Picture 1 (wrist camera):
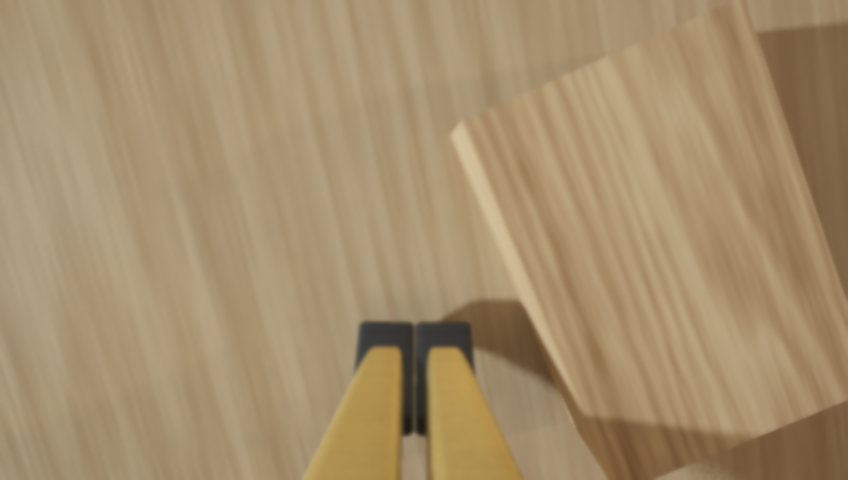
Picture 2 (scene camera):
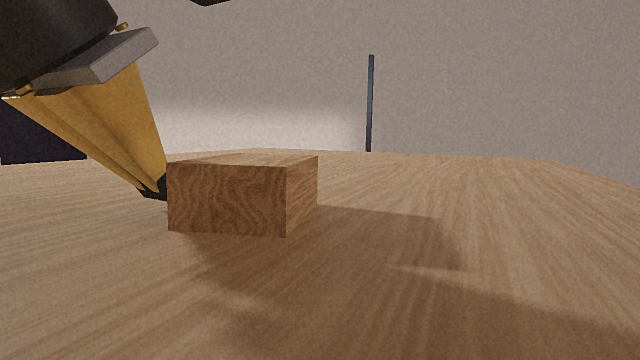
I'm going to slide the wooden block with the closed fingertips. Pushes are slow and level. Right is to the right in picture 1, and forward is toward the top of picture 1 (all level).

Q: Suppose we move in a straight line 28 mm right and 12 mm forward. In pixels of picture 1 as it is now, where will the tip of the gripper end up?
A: (562, 271)

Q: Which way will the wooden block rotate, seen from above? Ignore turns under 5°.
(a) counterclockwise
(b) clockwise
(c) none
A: c

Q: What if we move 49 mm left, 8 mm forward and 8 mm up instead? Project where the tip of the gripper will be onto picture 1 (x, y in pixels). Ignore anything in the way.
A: (132, 305)

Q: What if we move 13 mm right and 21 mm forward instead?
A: (484, 225)
